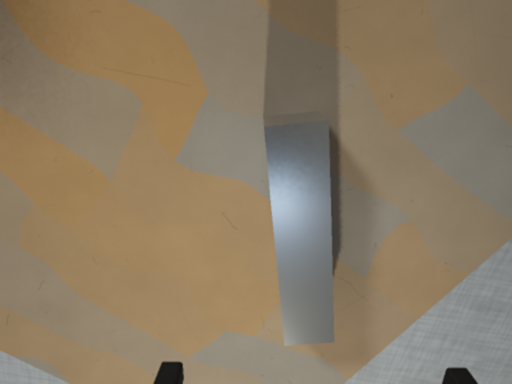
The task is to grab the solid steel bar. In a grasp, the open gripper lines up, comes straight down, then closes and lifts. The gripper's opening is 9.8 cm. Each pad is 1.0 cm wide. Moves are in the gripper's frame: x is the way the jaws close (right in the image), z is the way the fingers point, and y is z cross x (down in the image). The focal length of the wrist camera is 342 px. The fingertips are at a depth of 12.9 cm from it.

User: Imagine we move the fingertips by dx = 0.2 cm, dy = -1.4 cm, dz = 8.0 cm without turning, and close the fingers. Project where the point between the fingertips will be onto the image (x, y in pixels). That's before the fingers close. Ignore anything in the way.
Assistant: [298, 238]

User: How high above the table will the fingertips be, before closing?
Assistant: 2.1 cm

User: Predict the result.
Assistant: It's held firmly, and lifts cleanly.

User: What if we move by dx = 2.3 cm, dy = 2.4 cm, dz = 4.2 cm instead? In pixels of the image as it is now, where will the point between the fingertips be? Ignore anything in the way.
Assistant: [342, 339]
